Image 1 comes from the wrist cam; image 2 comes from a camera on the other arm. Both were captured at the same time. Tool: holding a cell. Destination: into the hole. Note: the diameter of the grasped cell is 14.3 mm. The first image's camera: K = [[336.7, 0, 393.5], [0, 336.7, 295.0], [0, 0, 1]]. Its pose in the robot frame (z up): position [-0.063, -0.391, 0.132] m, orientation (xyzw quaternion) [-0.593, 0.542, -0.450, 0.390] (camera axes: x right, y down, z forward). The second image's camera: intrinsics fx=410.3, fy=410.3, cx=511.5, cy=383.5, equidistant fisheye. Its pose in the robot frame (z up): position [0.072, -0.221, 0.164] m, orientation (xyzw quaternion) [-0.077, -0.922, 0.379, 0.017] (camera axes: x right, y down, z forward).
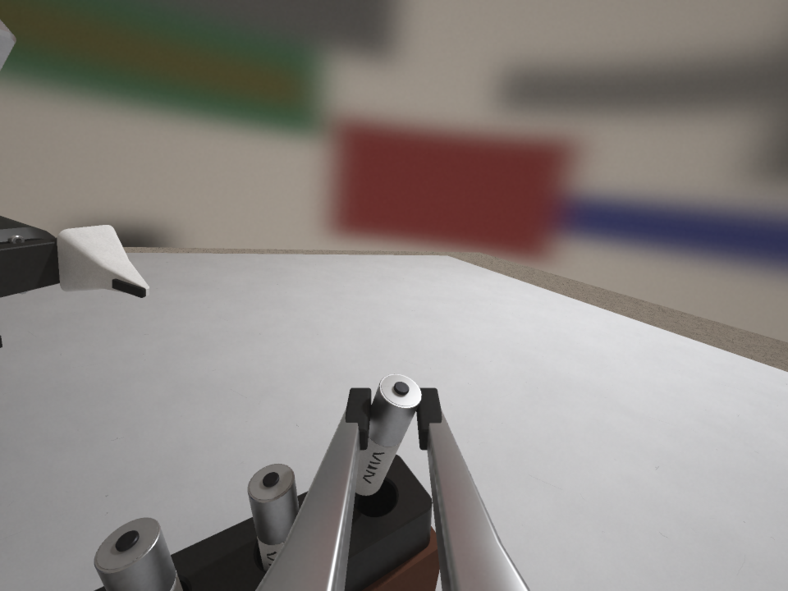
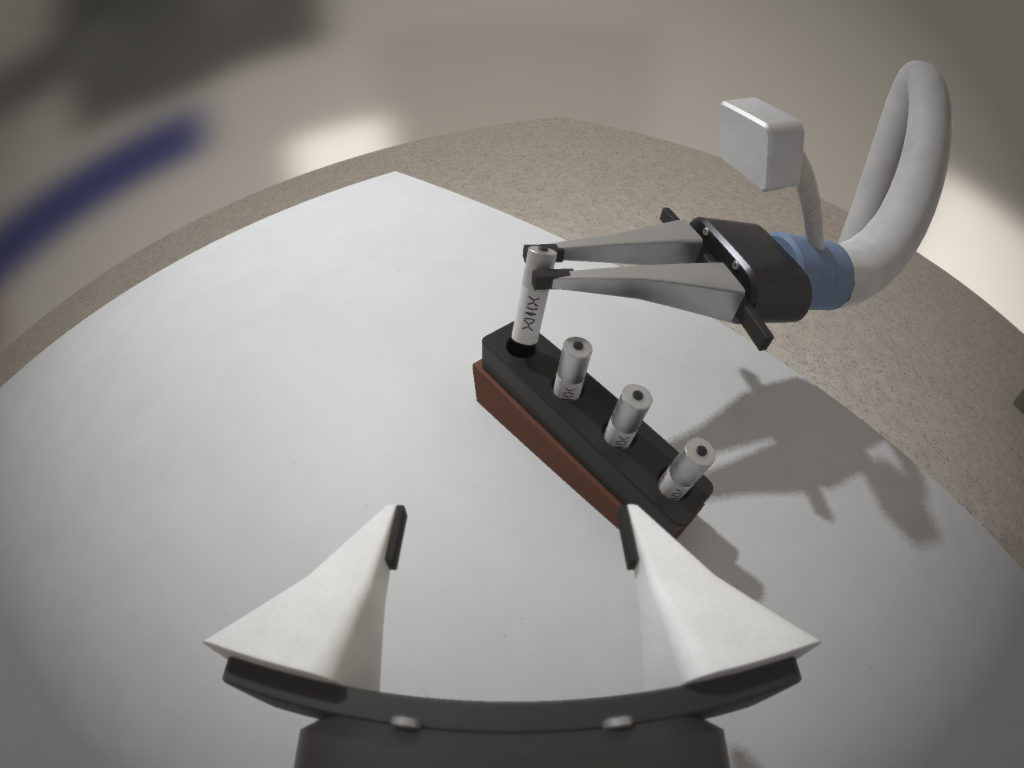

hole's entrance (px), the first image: (375, 495)
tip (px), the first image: (364, 477)
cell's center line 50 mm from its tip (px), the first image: (400, 389)
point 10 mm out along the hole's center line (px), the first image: (375, 476)
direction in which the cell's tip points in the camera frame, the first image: [-0.28, 0.83, 0.49]
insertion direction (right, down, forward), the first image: [0.00, 0.93, 0.36]
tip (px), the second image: (524, 338)
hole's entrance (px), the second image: (521, 345)
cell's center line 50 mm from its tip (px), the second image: (543, 249)
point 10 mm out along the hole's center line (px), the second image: (523, 333)
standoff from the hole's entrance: 9.7 mm
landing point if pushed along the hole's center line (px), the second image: (523, 351)
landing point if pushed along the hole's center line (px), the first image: (365, 495)
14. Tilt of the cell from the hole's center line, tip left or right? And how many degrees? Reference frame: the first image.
left, 15°
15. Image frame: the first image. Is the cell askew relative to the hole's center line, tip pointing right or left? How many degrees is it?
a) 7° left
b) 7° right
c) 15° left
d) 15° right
c
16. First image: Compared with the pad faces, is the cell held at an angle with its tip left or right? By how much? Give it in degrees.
left, 16°
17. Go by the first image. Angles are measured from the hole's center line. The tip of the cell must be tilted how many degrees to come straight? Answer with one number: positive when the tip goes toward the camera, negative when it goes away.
+11°
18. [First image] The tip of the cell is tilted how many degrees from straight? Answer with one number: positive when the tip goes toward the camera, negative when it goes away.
-11°
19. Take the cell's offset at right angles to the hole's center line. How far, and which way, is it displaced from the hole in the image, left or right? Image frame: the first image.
4.2 mm left
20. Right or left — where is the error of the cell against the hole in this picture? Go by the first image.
Left
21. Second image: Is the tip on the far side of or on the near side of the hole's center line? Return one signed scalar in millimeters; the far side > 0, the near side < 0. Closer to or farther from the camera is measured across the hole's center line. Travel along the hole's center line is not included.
-4.0
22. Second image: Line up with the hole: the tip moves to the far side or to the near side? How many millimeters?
far side, 4.0 mm
